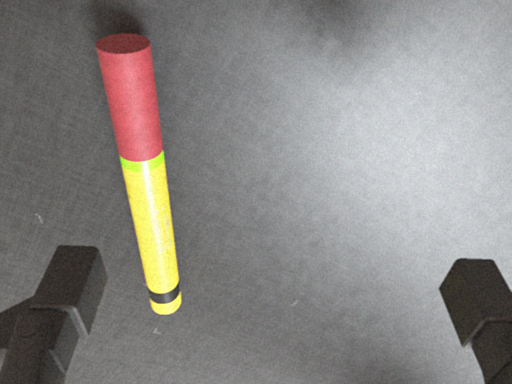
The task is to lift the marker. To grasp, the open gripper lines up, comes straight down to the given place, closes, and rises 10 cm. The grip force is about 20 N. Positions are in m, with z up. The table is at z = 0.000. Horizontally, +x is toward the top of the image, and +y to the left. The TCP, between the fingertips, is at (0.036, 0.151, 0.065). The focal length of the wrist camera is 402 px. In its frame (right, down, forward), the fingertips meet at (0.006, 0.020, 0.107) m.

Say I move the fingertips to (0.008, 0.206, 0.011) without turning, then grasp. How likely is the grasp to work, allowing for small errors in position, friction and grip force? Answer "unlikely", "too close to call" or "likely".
too close to call

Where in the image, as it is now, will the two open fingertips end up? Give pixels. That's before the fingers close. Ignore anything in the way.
(25, 201) and (248, 209)

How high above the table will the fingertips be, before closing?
0.011 m

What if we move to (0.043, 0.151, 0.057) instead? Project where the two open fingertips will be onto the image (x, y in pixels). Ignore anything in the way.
(106, 223) and (443, 235)

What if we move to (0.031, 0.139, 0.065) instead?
(153, 274) and (483, 284)
